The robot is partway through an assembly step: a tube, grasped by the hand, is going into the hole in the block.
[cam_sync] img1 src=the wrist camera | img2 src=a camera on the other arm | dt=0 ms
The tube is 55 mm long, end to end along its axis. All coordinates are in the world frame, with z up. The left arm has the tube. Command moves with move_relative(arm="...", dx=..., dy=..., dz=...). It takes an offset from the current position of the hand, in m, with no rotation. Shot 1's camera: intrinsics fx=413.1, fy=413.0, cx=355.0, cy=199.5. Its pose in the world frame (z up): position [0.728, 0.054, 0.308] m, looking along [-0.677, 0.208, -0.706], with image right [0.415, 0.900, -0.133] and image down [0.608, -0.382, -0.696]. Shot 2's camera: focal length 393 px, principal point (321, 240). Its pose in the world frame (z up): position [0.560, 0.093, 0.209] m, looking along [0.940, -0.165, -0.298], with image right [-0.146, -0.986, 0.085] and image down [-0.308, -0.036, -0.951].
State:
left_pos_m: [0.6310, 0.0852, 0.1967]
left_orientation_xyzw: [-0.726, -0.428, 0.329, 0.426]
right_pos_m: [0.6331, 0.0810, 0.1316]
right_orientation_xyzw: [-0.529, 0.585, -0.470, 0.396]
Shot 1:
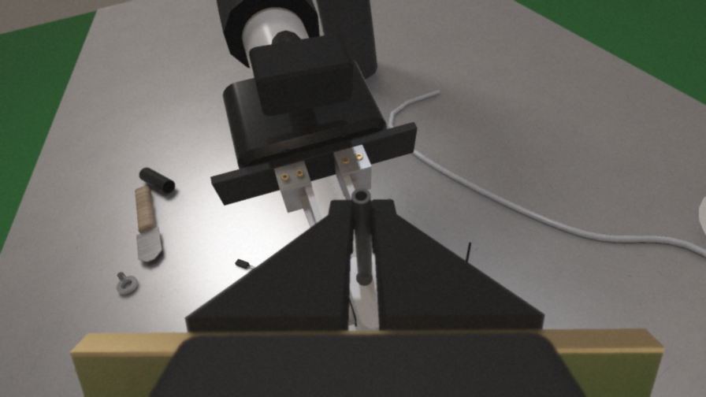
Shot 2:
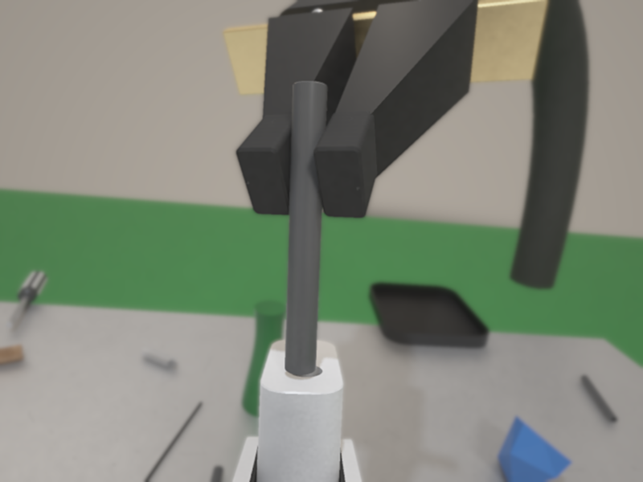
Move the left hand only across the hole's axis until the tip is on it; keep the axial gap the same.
move_relative(arm="left", dx=0.0022, dy=-0.0014, dz=-0.0006)
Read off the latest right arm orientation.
[-0.529, 0.585, -0.470, 0.396]
